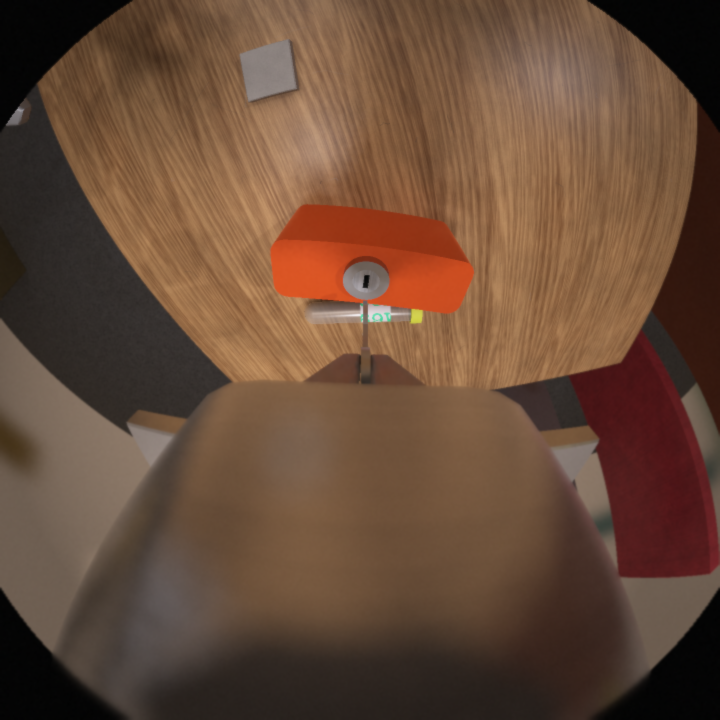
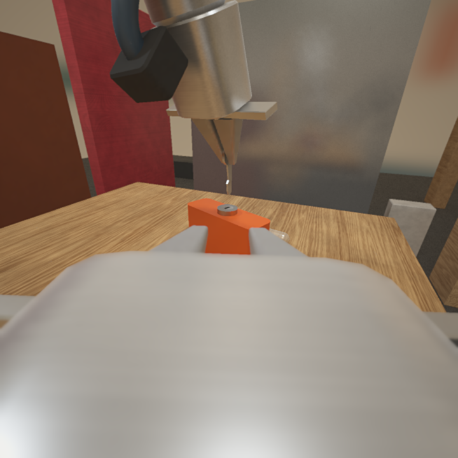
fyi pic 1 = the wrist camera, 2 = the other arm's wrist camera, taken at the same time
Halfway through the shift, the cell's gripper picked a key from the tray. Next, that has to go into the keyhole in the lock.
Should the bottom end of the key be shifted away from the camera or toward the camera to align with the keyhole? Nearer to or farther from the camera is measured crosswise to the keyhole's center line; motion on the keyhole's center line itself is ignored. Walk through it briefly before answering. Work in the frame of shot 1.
Shot 1: tip at [365, 302], keyhole at [366, 281]
Shot 2: tip at [228, 194], keyhole at [227, 207]
Let g be the gap along the axis, d the offset away from shot 1's camera, and s the offset to the right in shot 1
s ≈ -0.1 mm
In shot 1 it looks 9.1 mm out along the axis: 0.55 g + 0.83 d = 9.1
In shot 2 it looks 13.6 mm out along the axis: 0.94 g + 0.28 d + 0.22 s = 13.6
Solving: g = 14.0 mm, d = 1.7 mm
Answer: toward
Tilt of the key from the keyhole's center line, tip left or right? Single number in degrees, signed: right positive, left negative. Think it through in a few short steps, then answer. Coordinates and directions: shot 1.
Tip at [365, 302]
30 mm back along its center line: [365, 354]
If it were straight, that would be at [364, 354]
The difference has a component of 1.1 px right
At about 2.8 px/mm, that's 1.1 / 2.8 = 0.4 mm
Its rear end leans asin(0.4 / 30) = 1° that way, so its tip points left
Answer: -1
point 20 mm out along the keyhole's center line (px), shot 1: [365, 308]
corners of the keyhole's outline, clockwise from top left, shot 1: [364, 274], [369, 275], [367, 288], [362, 287]
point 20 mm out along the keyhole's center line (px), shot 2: [227, 189]
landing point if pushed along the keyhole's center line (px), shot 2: [228, 207]
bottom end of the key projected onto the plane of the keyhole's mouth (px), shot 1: [365, 284]
